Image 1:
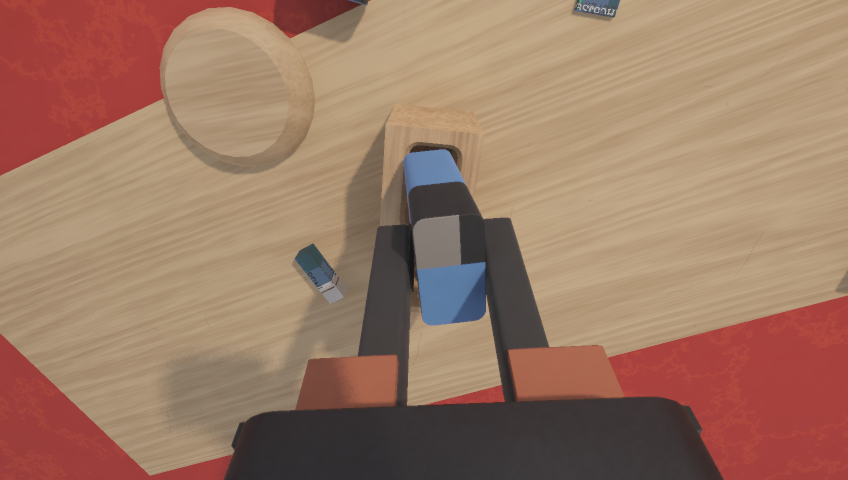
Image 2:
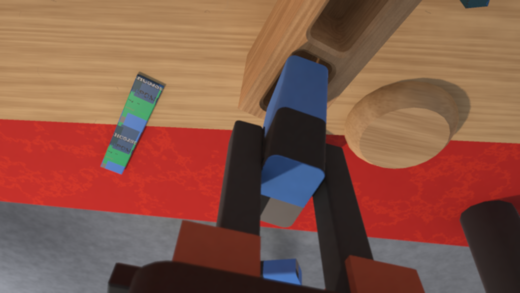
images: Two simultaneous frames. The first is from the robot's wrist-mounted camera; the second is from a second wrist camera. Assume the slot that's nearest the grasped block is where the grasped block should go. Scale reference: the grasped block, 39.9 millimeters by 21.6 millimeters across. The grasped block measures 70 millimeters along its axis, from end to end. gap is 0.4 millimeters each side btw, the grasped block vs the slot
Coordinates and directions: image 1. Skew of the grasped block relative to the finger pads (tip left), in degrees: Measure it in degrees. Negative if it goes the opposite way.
+6

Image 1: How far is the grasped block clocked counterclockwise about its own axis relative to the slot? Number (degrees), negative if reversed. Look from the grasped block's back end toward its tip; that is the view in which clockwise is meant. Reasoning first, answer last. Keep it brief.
Across its tip, its midline runs from [406, 195] to [453, 190]
Matched to the slot, that would run from [406, 191] to [453, 194]
So it's rolled about 10° counterclockwise
=> +10

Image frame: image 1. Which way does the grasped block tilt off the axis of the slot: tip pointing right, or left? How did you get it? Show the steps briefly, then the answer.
Tip at [430, 193]
50 mm back along its center line: [443, 244]
If it were straight, that would be at [430, 242]
The difference has a component of 13.8 px right
At about 2.81 px/mm, that's 13.8 / 2.81 = 4.9 mm
Its back end leans asin(4.9 / 50) = 6° that way, so its tip points left
=> Left

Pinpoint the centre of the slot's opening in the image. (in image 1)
[429, 190]

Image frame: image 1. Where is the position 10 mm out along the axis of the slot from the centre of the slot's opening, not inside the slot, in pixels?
[429, 198]

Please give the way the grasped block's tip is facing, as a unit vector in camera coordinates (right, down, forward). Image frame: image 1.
[-0.07, -0.46, 0.88]

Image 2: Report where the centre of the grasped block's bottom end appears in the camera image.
[295, 92]

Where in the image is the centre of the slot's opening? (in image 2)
[295, 88]

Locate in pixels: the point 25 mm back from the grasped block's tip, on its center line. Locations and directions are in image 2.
[291, 122]

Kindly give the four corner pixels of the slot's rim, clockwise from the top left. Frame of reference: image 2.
[297, 49], [335, 69], [294, 121], [260, 106]

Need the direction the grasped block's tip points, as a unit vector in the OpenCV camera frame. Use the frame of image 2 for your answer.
[0.15, -0.68, 0.71]

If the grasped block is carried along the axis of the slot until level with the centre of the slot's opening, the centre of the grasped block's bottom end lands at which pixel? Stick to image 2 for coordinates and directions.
[295, 88]

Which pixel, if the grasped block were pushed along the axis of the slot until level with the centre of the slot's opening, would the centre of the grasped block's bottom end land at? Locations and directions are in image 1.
[430, 190]
